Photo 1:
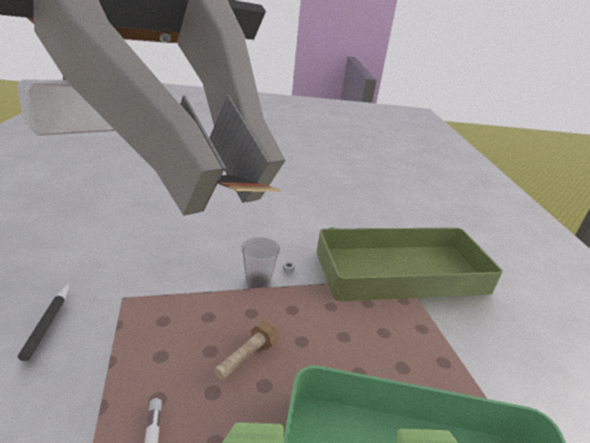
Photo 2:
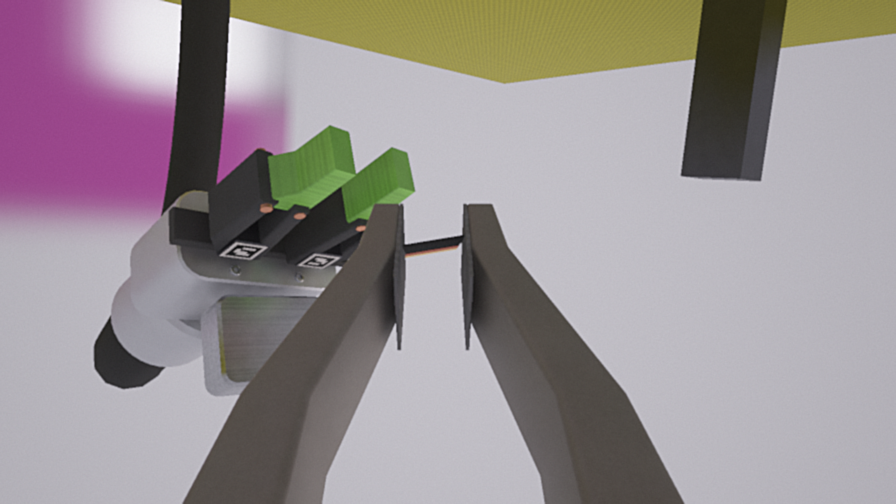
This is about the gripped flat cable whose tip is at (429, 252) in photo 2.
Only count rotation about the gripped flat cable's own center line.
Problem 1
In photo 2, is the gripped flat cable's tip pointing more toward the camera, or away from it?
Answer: away

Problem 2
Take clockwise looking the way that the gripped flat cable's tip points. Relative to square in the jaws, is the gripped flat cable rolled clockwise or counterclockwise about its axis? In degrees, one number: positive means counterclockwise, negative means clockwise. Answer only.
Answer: +10
